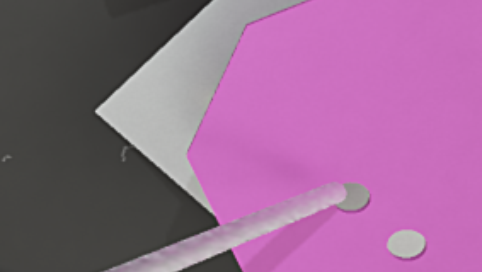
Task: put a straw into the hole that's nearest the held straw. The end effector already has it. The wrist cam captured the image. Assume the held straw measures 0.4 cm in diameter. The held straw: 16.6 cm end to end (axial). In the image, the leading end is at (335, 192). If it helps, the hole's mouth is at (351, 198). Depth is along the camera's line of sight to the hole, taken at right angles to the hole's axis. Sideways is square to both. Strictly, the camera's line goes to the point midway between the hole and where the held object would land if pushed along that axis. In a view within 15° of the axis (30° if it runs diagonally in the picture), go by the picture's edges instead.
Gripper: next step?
Tilt the straw's rear end 25° right and 20° away from the camera, pivoting on its leading end. Shift the straw 2.2 mm right and 3.6 mm away from the camera. Then guide it straight in.
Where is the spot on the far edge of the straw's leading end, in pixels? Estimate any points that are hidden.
(337, 202)
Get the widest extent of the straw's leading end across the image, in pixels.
23 px
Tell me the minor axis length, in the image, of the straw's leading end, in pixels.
19 px
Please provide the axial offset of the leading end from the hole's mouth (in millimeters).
3.7 mm
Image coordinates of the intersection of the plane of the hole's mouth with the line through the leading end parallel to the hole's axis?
(332, 185)
